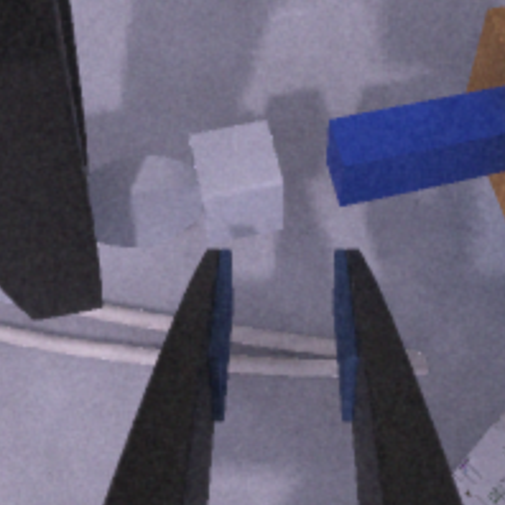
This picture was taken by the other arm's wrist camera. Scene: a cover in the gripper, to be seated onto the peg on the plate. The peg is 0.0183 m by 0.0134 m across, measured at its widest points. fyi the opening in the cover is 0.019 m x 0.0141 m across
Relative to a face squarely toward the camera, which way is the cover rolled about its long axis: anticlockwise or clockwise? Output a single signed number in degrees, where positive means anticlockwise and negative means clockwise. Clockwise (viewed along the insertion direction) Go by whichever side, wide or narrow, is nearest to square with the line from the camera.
31.5
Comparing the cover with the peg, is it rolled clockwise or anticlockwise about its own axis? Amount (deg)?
0.0°
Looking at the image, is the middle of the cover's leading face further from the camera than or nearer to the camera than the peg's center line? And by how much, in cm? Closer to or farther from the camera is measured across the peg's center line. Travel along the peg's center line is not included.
Unclear from this view: probably between 0.90 cm nearer and 0.60 cm further. I'd look again from closer, or from another side.
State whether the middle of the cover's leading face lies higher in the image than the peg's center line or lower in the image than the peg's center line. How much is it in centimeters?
higher, 0.01 cm
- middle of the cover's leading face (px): (275, 175)
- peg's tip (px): (334, 164)
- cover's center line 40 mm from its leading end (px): (108, 208)
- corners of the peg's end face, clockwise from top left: (328, 119), (344, 166), (340, 207), (326, 162)
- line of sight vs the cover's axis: 83.8°
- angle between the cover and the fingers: 90.0°
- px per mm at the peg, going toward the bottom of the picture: 4.2
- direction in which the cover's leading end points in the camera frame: [0.97, -0.19, 0.13]
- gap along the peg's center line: 1.44 cm
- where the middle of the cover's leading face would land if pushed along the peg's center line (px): (334, 163)
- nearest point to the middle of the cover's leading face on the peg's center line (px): (275, 176)
